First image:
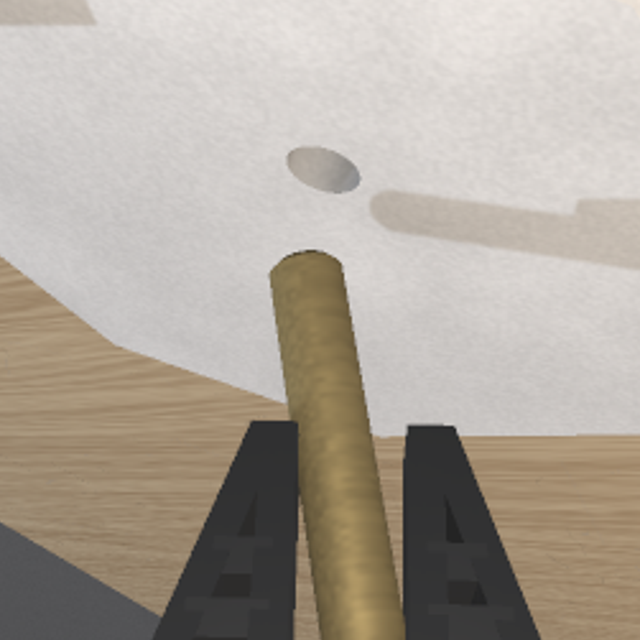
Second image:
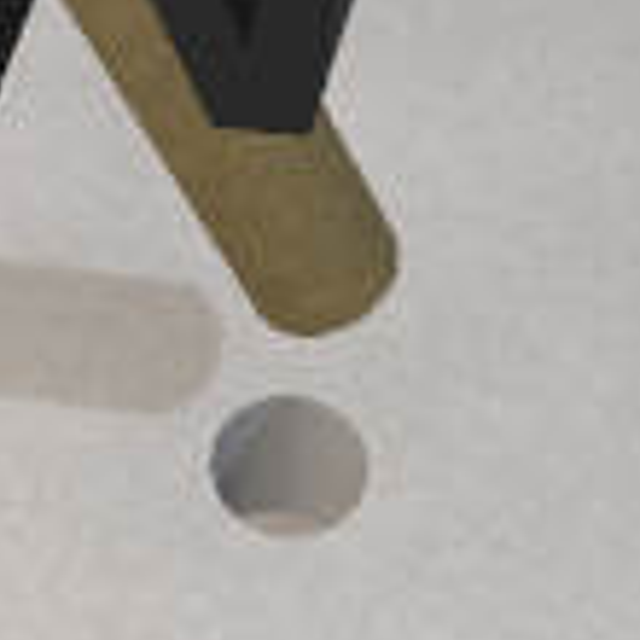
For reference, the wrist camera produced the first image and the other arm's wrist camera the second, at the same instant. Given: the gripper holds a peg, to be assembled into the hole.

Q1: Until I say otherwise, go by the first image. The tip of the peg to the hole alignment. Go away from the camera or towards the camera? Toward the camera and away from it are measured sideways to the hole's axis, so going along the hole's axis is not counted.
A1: towards

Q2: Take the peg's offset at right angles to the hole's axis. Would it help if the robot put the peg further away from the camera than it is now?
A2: No

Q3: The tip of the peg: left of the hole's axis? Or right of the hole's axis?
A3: right
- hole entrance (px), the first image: (323, 170)
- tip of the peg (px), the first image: (304, 264)
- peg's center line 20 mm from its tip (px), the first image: (335, 459)
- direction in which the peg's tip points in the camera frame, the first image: [-0.14, -0.87, 0.48]
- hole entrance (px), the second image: (289, 465)
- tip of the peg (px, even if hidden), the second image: (330, 281)
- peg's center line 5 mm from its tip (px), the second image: (292, 216)
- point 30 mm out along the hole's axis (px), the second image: (338, 114)
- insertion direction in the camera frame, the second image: [-0.03, 0.49, 0.87]
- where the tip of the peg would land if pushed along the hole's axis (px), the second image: (319, 356)
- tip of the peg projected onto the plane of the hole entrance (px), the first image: (325, 204)

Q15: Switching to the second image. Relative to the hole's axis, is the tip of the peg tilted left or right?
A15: right

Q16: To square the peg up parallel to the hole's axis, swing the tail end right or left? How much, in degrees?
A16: 24.4° right
